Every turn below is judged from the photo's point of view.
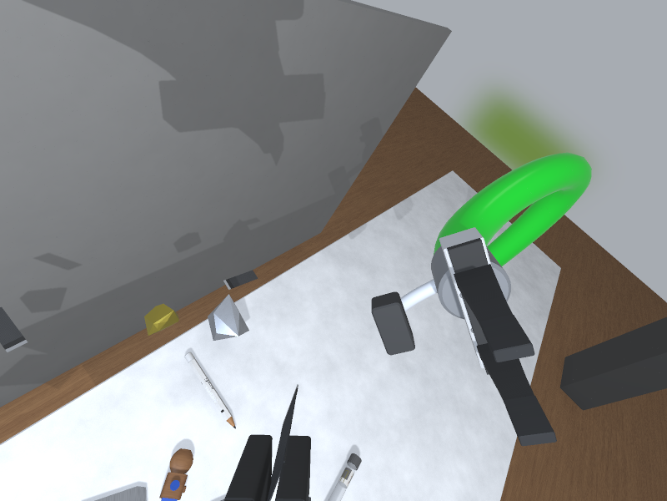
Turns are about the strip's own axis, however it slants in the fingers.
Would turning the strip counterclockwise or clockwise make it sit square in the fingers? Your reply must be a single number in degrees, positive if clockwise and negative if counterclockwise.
-19
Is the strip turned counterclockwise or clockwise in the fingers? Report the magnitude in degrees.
clockwise, 19°
